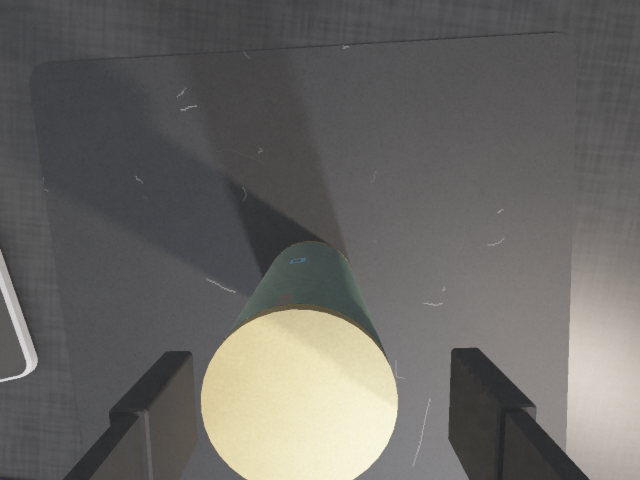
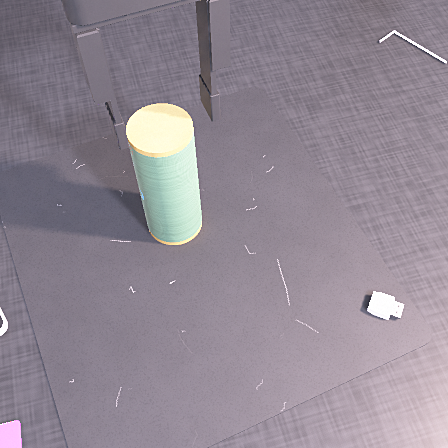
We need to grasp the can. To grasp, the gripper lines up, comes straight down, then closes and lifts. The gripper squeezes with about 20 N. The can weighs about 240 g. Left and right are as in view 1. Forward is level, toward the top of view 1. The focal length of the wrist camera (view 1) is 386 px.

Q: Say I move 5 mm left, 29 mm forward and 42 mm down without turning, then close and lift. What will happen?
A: A finger catches its edge, and pushes it aside.

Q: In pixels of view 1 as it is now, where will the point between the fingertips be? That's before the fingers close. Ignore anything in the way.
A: (307, 259)

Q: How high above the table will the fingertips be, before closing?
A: 92 mm
